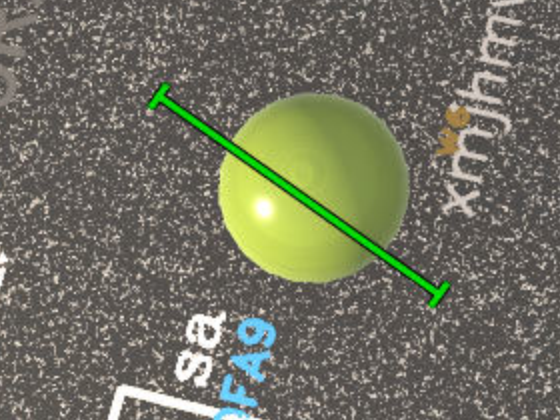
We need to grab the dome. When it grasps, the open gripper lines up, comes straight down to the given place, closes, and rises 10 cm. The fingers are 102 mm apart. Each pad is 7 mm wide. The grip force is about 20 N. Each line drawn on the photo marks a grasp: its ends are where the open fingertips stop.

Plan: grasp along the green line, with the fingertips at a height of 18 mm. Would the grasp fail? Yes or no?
Yes
